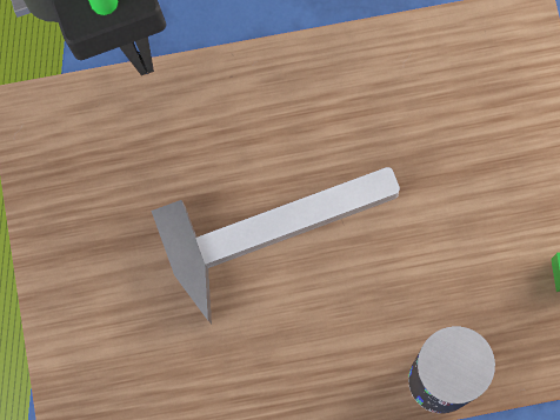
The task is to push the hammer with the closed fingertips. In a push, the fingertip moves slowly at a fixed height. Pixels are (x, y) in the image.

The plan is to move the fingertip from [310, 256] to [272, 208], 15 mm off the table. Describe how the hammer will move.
It slides, and turns counterclockwise by about 20° (seen from above).
